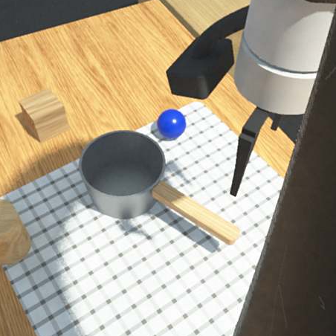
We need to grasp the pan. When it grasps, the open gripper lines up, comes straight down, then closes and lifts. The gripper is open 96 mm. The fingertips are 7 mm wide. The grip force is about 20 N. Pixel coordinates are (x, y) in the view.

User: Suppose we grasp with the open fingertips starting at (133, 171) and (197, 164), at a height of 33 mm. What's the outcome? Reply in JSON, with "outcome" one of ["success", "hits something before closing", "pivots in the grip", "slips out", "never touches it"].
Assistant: {"outcome": "success"}
